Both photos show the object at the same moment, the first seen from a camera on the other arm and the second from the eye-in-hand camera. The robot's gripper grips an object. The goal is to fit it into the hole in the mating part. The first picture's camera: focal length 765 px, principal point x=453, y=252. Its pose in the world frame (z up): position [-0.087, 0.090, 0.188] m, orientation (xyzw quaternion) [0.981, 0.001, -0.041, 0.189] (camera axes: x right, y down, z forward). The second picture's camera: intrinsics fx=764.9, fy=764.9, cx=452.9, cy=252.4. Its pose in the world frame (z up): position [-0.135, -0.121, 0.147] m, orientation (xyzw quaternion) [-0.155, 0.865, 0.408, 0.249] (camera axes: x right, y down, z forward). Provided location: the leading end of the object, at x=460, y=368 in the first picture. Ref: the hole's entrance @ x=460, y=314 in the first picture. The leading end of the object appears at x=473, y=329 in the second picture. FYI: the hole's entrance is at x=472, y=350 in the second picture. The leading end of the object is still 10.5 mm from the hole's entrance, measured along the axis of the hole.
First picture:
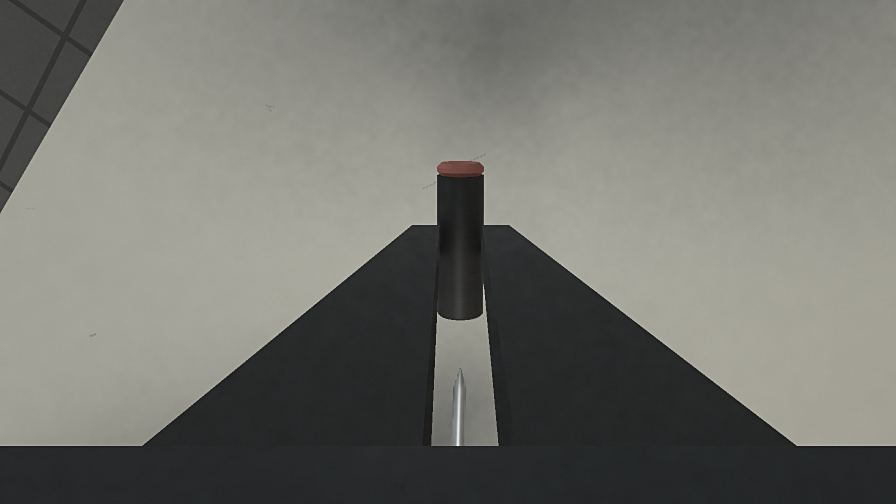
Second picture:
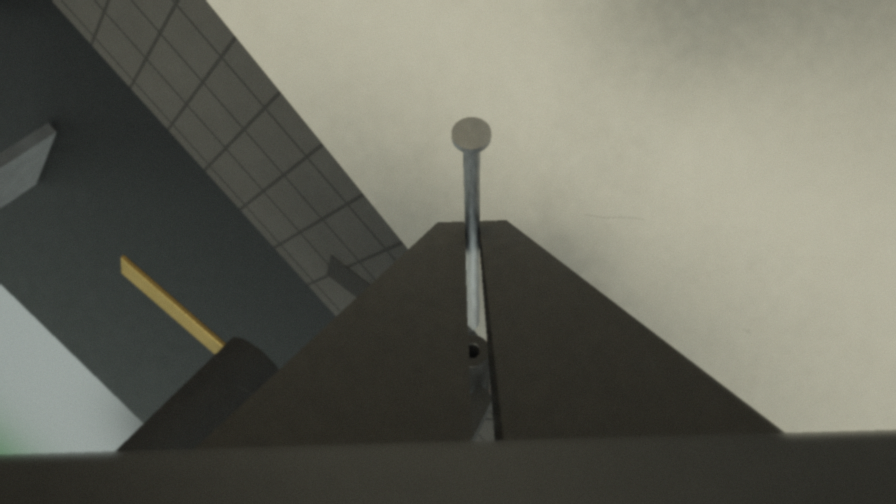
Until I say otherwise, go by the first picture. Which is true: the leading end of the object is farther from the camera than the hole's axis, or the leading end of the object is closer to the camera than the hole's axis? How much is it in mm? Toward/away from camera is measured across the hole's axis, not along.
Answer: 0.6 mm farther
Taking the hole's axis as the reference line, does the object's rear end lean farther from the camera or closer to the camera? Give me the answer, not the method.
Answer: closer
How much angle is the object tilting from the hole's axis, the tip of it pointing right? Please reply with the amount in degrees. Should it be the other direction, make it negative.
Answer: 1
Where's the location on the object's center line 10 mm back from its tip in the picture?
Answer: x=458, y=419
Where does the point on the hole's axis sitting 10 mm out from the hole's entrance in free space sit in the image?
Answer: x=460, y=367
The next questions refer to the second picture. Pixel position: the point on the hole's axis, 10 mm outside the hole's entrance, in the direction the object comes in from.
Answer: x=472, y=332
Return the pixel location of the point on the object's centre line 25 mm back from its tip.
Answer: x=472, y=278
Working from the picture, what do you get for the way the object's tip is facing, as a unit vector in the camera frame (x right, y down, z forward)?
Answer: [0.03, 0.47, 0.88]
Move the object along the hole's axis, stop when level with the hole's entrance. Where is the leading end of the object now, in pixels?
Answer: x=473, y=348
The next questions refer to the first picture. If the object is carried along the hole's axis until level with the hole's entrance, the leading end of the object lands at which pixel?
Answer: x=460, y=313
